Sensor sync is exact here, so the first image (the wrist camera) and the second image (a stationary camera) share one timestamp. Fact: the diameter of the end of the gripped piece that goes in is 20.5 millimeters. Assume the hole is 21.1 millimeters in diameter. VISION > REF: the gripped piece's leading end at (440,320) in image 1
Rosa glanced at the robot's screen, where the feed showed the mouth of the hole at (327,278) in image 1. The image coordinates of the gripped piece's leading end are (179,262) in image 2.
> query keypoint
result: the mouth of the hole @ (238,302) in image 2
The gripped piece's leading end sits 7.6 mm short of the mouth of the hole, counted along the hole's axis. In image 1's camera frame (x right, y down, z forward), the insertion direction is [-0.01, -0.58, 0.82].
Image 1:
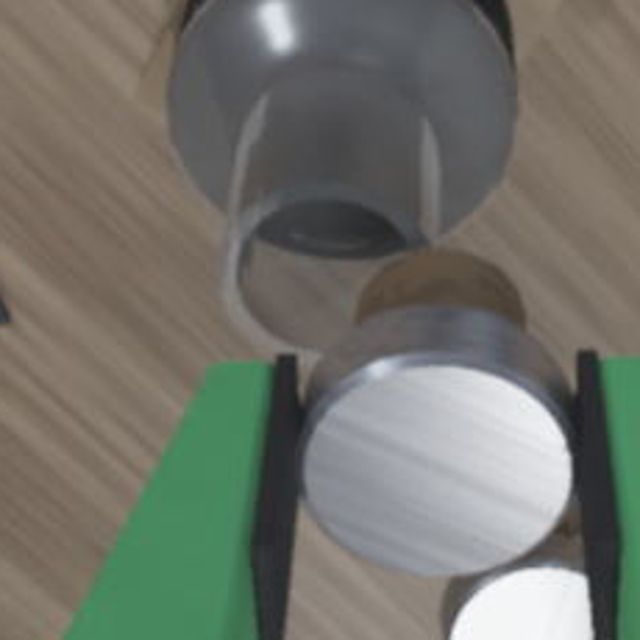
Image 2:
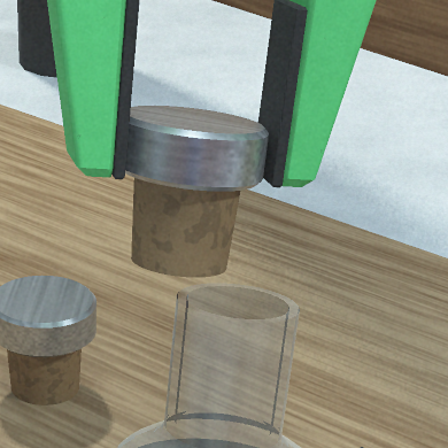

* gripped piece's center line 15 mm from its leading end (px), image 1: (438,398)
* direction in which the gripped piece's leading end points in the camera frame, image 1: [0.00, -0.58, 0.82]
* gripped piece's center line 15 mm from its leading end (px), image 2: (187,187)
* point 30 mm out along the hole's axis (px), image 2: (256,154)
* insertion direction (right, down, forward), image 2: [-0.11, 0.91, 0.41]
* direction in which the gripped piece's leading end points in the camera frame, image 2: [-0.12, 0.91, 0.41]
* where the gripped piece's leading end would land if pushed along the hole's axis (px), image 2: (175,299)
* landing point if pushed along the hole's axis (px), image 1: (440,284)

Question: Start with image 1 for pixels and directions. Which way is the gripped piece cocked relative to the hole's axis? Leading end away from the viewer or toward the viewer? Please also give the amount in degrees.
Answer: 0°

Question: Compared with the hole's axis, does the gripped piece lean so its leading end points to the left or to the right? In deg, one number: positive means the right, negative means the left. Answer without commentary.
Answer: 1

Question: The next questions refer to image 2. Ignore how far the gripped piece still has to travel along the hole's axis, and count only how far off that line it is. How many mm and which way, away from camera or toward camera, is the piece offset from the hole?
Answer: 3 mm toward the camera.
